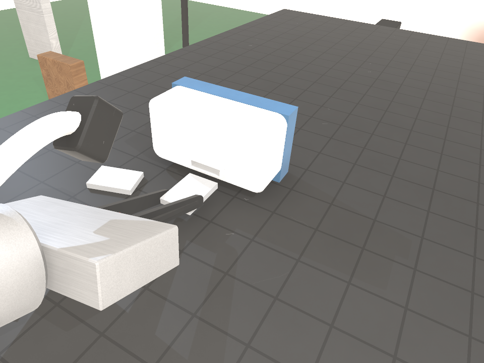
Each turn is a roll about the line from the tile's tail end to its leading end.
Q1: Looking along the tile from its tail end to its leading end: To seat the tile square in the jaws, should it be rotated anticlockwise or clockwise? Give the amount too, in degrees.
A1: anticlockwise, 13.1°
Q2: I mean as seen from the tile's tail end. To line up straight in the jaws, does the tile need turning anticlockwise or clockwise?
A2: anticlockwise
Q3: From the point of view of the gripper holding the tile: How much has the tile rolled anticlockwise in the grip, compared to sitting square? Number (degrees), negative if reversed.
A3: -13.1
